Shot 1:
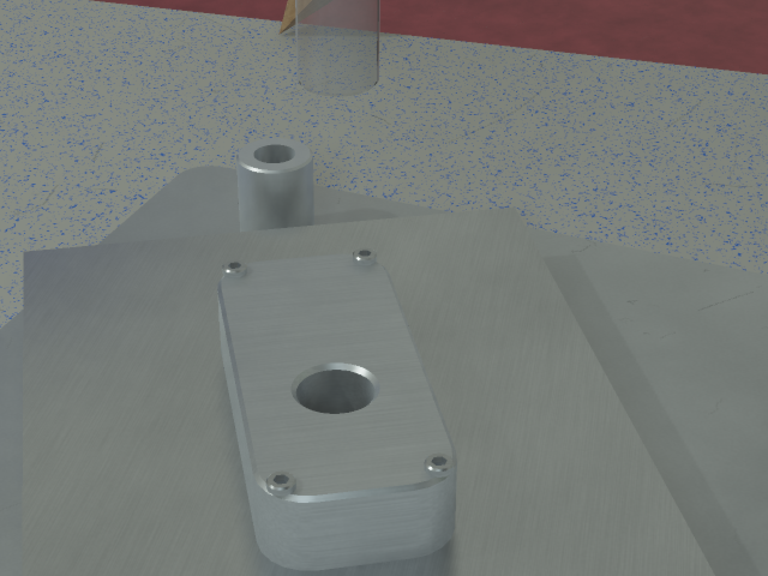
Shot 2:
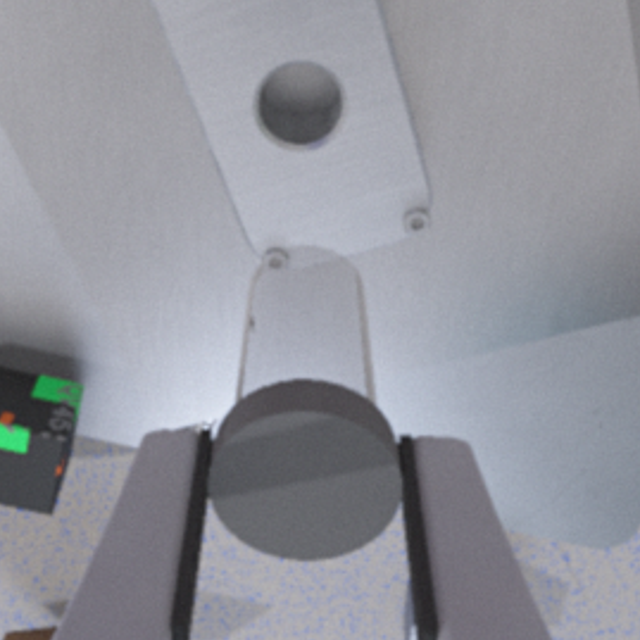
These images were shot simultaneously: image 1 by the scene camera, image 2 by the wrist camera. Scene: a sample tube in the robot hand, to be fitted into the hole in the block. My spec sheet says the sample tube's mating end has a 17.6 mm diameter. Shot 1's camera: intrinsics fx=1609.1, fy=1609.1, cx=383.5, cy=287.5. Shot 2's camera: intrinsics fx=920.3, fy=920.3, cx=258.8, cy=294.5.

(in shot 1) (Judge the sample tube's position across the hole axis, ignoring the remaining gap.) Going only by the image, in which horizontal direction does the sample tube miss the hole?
Rightward
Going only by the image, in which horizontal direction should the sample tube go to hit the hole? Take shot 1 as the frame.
Leftward
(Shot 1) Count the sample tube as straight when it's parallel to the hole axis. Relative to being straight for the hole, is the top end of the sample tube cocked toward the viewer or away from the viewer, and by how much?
Away from the viewer, 3°
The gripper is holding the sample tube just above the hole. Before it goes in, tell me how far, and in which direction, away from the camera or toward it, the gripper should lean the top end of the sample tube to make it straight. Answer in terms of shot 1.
3 degrees, toward the camera
